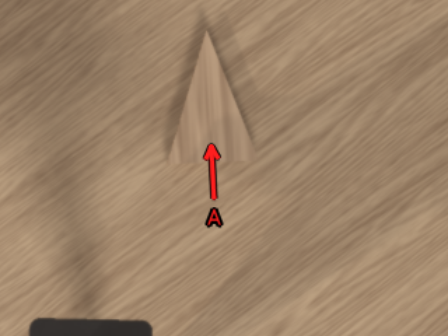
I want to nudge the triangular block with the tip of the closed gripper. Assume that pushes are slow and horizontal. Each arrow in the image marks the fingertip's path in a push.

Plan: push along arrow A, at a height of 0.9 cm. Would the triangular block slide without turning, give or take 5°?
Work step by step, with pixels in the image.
The push goes from (213, 197) to (211, 146).
In the image, it goes mostly up.
The center of mass is at (210, 118).
The push's line passes through the center of mass.
Pushing up, through the center of mass, slides it with almost no turn.
Answer: Yes
